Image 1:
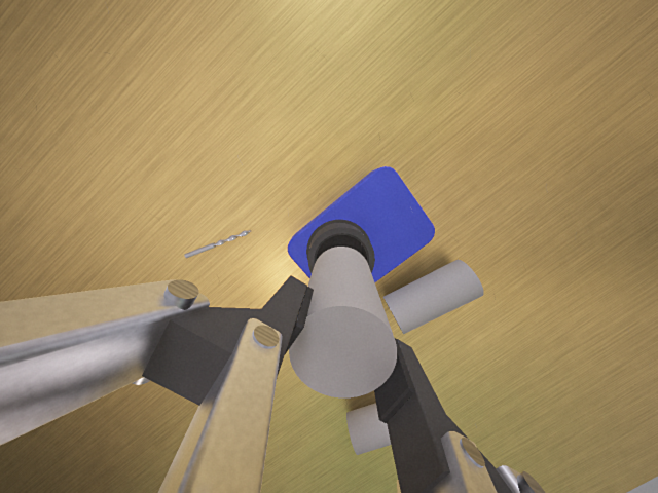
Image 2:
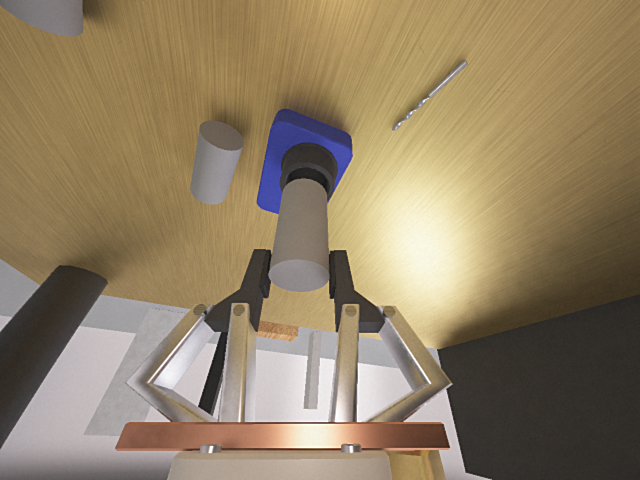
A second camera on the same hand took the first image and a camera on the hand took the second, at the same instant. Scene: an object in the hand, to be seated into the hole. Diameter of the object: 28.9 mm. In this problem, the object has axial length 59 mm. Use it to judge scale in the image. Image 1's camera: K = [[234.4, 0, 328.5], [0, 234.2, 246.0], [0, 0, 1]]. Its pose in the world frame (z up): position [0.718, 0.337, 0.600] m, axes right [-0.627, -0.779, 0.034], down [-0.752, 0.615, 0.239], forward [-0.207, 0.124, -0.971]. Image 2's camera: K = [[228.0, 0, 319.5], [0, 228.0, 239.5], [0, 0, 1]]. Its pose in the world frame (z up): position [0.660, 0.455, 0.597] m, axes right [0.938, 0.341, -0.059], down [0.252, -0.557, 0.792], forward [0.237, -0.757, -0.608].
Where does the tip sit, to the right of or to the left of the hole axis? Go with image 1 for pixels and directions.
left

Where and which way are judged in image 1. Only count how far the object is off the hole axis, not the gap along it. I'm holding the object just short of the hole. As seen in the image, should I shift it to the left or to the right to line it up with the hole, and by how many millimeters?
To the right, 2.0 mm

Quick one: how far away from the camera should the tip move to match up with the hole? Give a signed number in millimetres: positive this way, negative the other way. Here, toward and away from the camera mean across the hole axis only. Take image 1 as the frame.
-2.0

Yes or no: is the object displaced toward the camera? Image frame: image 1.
No

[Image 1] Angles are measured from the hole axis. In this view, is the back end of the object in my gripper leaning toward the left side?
Yes

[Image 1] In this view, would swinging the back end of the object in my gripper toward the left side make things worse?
Yes
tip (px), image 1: (341, 273)
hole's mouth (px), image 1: (341, 260)
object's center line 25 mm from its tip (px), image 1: (341, 296)
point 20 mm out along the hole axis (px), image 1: (345, 272)
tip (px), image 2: (304, 197)
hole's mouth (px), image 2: (307, 186)
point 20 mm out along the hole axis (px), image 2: (304, 206)
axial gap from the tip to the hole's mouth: 14.5 mm
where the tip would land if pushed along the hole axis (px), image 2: (306, 183)
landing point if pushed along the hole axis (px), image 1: (339, 264)
